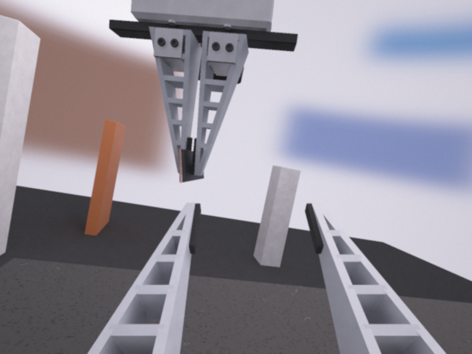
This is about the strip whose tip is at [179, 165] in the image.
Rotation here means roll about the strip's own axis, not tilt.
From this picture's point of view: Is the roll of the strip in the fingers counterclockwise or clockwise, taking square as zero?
Counterclockwise
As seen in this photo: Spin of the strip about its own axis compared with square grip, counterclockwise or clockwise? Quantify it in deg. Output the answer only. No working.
Counterclockwise, 9°
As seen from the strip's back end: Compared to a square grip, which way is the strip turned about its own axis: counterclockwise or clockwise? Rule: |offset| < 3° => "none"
Clockwise
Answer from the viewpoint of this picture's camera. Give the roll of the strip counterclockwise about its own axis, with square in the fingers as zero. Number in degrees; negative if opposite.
9
